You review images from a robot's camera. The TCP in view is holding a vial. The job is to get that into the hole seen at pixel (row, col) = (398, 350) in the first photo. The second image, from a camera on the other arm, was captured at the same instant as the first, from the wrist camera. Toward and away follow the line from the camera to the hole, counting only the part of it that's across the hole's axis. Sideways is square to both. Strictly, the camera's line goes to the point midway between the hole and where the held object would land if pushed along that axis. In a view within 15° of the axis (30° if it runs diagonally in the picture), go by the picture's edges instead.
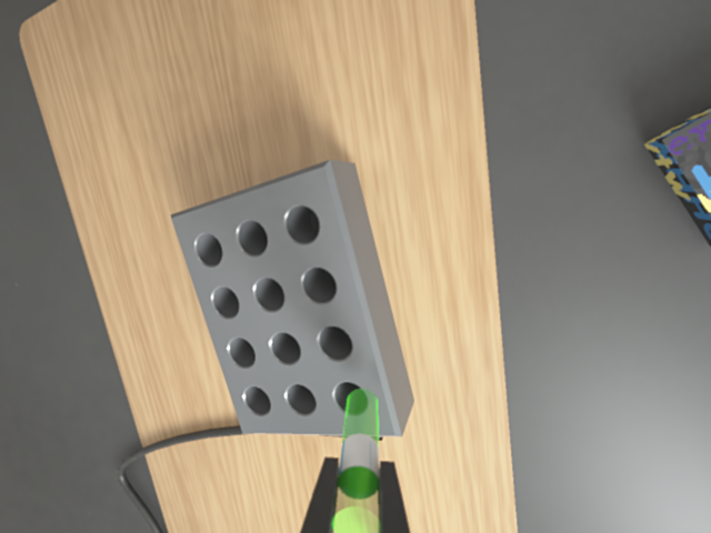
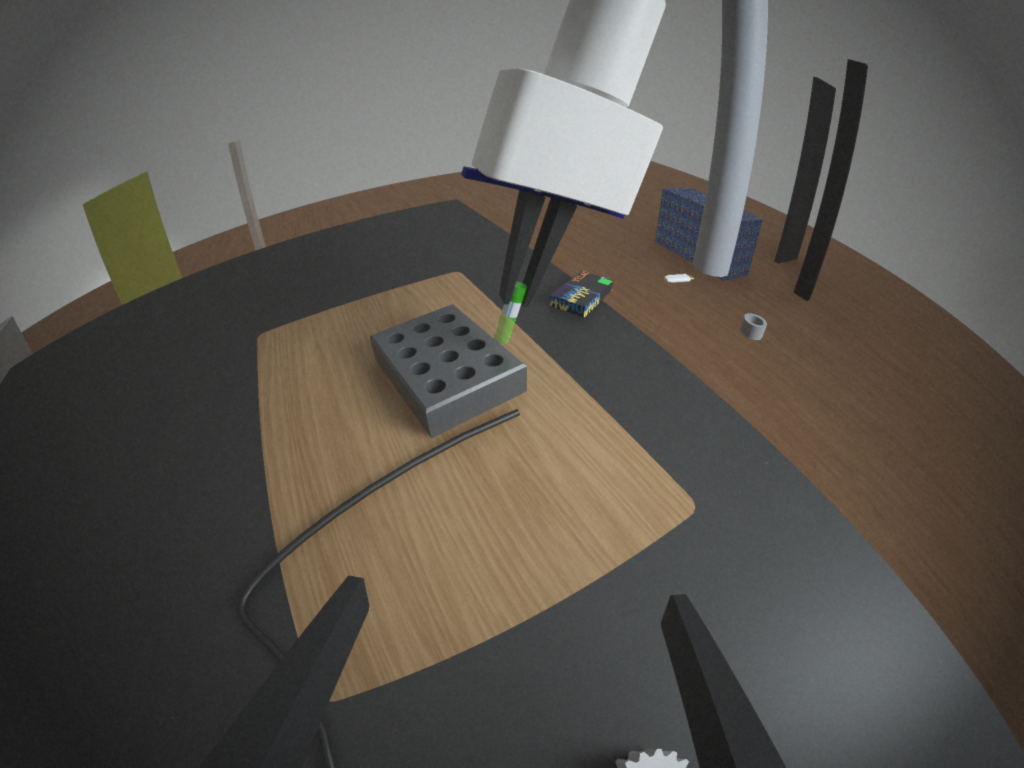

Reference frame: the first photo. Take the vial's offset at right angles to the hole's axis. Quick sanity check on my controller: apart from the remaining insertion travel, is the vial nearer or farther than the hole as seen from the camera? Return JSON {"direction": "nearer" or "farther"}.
{"direction": "nearer"}
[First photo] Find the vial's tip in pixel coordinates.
(362, 400)
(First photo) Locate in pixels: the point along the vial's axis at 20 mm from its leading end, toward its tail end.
(360, 441)
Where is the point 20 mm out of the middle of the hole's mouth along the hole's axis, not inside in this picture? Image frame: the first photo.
(329, 431)
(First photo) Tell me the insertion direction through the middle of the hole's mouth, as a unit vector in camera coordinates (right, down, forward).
[0.36, -0.23, 0.91]
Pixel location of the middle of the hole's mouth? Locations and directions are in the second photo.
(493, 359)
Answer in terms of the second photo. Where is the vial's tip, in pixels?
(500, 340)
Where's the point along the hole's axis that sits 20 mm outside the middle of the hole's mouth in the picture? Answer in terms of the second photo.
(492, 337)
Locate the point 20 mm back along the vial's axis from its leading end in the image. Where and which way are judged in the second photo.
(508, 317)
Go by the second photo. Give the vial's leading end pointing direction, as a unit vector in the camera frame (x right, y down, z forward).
[-0.28, 0.77, 0.57]
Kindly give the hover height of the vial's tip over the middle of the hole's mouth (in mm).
10.2
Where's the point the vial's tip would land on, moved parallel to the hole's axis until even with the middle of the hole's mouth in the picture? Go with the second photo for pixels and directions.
(501, 351)
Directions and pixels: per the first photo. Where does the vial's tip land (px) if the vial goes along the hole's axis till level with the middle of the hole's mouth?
(371, 385)
